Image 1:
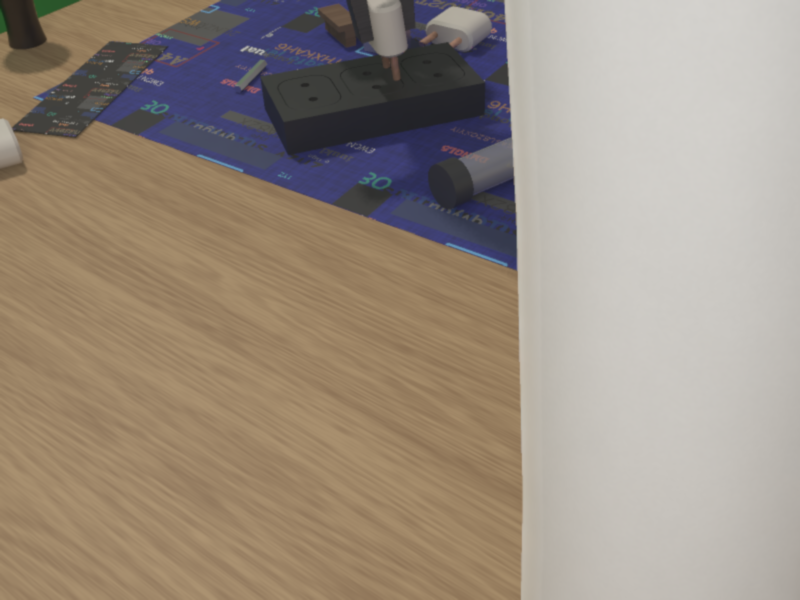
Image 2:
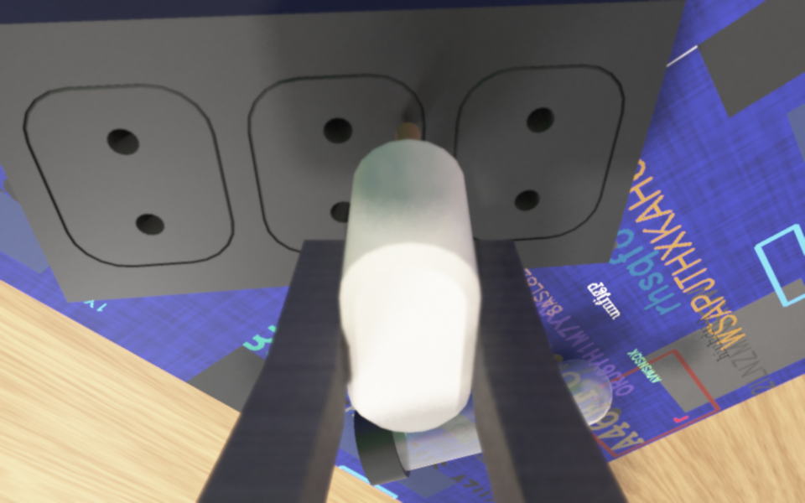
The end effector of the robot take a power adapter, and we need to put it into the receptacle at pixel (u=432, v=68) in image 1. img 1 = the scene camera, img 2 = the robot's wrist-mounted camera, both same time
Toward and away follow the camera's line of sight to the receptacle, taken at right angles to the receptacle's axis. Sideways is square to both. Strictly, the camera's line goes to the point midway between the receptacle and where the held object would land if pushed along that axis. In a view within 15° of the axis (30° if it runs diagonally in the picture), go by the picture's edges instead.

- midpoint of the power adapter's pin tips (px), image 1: (392, 73)
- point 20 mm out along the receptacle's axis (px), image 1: (431, 37)
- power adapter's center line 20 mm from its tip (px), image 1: (386, 42)
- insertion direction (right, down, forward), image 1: [0.03, 0.77, 0.64]
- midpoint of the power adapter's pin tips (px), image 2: (407, 175)
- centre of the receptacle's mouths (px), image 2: (533, 162)
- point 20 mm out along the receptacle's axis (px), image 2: (563, 223)
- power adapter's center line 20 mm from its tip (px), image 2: (408, 237)
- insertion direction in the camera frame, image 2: [-0.11, -0.65, 0.75]
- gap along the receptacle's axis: 2.0 mm
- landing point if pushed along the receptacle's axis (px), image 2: (406, 169)
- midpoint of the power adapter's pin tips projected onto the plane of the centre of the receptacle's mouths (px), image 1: (392, 76)
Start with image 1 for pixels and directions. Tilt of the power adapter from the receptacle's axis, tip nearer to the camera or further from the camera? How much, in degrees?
0°
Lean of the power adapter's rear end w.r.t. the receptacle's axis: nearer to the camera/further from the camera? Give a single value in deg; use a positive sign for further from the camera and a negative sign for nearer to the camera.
0
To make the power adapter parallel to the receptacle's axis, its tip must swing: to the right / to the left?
left
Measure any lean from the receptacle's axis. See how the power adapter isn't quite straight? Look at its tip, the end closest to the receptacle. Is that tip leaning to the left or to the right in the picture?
Right
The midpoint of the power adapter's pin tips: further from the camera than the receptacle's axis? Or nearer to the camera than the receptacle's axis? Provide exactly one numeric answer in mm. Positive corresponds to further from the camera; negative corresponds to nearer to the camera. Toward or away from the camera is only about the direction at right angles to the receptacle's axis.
-8.4
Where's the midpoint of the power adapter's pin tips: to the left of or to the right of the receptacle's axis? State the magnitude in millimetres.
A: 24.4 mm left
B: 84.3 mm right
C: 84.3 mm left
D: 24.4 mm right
A
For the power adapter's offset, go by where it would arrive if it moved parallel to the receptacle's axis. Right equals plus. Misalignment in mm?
-24.4 mm
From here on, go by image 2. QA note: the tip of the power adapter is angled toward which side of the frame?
Right
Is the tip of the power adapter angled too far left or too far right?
Too far right
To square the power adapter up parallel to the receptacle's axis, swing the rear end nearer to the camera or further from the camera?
further
